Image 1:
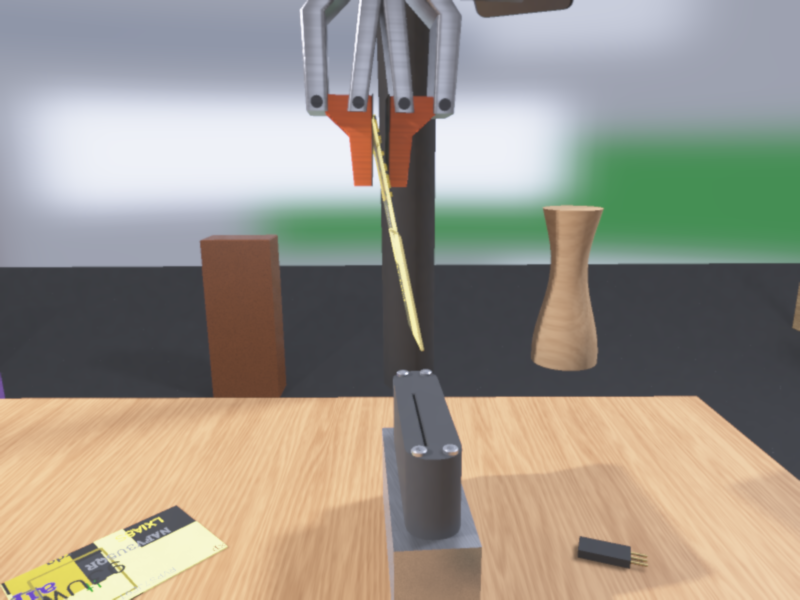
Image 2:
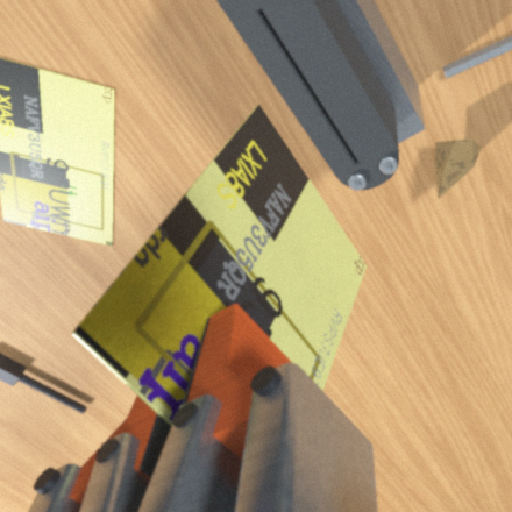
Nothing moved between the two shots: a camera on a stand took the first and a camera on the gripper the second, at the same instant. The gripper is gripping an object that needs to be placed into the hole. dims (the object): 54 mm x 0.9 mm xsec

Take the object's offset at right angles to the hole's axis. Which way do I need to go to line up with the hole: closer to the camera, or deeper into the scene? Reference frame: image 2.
Closer to the camera.

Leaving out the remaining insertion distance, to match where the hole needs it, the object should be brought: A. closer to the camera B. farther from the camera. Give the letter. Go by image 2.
A

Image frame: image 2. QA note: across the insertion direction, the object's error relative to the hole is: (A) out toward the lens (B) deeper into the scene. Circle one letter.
B

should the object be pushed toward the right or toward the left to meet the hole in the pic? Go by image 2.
toward the left

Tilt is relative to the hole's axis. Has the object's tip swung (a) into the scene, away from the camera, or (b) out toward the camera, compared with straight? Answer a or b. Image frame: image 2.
b

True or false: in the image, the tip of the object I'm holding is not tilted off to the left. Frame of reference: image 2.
True

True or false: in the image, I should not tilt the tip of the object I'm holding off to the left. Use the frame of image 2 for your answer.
False

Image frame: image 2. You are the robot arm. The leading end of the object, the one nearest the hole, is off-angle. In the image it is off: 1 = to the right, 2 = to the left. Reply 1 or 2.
1
